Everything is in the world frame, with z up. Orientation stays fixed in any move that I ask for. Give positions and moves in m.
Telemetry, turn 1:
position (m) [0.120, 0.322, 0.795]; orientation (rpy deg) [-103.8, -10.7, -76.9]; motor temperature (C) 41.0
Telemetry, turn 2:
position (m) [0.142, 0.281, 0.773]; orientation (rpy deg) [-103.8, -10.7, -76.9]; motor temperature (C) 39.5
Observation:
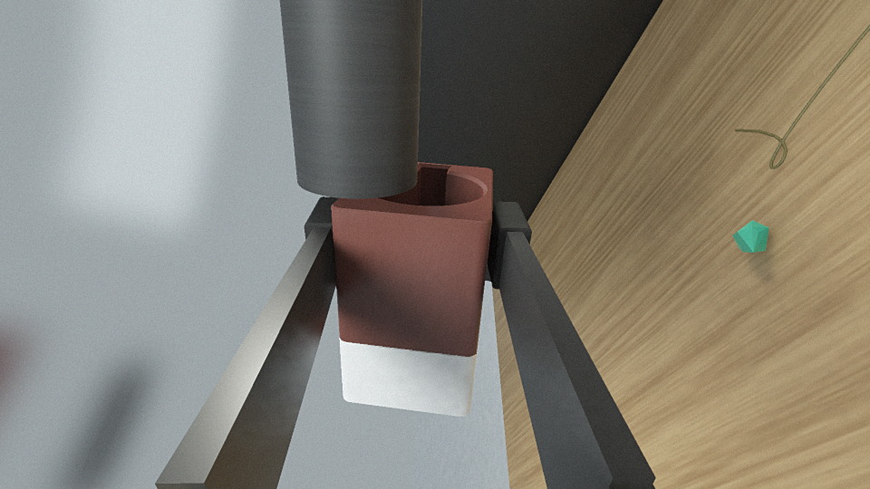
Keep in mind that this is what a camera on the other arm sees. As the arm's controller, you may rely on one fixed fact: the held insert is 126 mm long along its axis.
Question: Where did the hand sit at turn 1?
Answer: [0.120, 0.322, 0.795]
